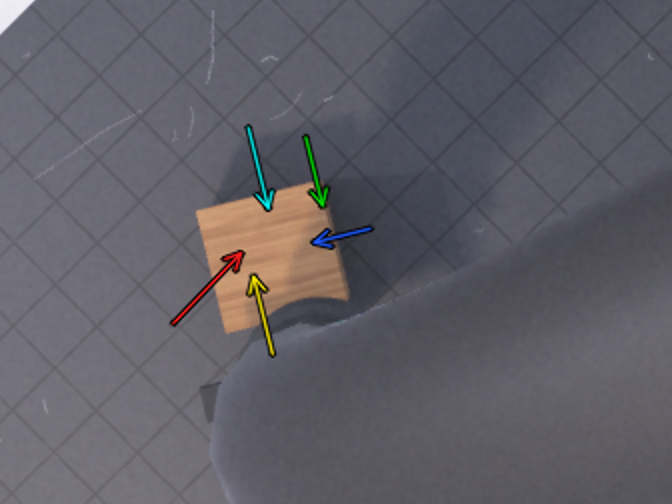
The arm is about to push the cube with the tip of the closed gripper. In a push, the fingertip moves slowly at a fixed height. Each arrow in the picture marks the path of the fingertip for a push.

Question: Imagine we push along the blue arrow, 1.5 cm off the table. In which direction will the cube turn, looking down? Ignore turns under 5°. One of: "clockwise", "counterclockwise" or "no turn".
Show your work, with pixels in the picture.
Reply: The push goes from [370, 228] to [314, 242].
In the picture, it goes mostly left.
The center of mass is at [276, 252].
The push's line passes through the center of mass.
Pushing left, through the center of mass, slides it with almost no turn.
Answer: no turn
